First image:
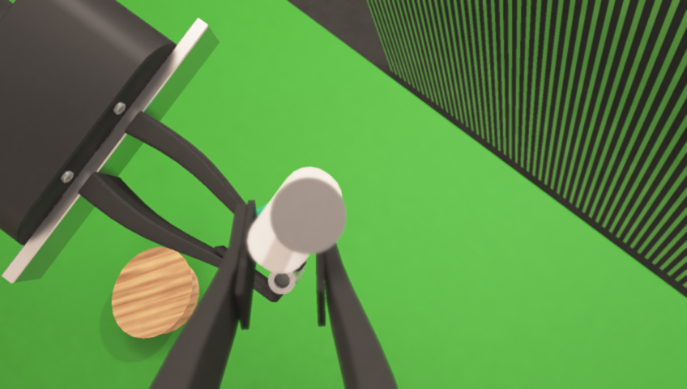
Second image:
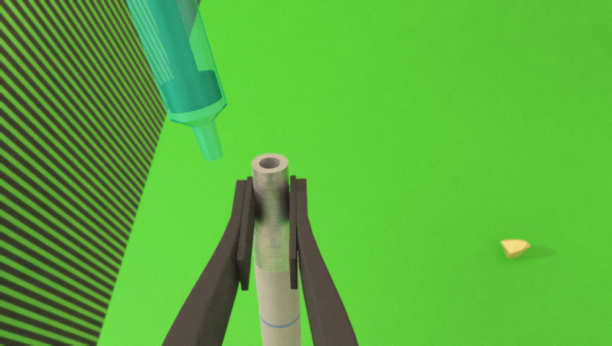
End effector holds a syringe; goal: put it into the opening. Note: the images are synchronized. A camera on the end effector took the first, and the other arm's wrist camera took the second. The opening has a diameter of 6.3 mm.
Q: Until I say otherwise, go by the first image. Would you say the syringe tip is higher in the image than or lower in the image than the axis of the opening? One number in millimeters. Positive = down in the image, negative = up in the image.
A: -20.4
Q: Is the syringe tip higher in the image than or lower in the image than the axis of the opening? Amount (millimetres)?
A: higher, 20.4 mm
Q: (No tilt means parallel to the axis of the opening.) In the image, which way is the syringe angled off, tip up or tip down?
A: Tip down
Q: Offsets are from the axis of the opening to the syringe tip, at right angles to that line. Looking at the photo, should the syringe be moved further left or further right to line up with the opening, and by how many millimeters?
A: Further right, 7.5 mm
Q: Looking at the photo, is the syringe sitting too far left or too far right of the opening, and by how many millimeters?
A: Too far left, 7.5 mm
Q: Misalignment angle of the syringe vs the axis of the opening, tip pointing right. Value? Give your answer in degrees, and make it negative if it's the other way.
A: -14
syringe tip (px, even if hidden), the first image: (259, 230)
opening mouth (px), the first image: (281, 280)
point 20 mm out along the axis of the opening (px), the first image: (277, 288)
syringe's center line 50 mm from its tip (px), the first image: (281, 223)
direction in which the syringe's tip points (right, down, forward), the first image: [-0.28, 0.10, 0.95]
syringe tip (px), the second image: (214, 157)
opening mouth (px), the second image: (269, 162)
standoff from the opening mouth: 13.4 mm
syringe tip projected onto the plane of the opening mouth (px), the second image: (220, 200)
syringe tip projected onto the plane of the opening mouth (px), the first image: (263, 229)
